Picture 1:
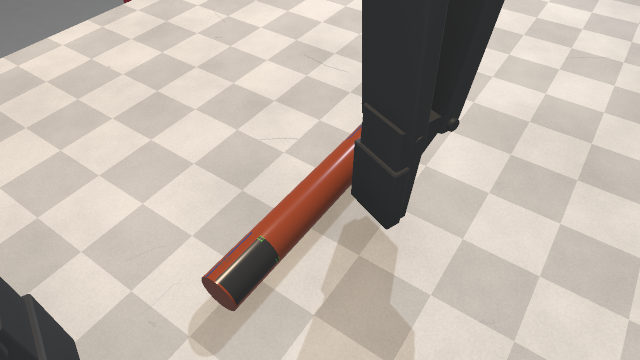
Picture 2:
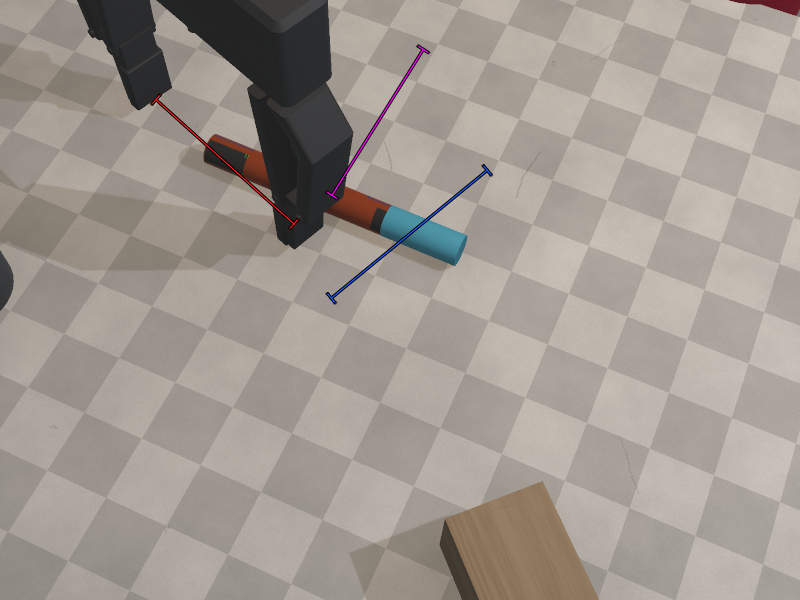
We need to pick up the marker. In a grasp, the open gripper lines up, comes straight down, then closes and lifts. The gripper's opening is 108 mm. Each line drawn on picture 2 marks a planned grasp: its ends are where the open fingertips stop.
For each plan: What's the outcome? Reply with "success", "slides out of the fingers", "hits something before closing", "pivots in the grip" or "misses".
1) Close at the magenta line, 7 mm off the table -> hits something before closing
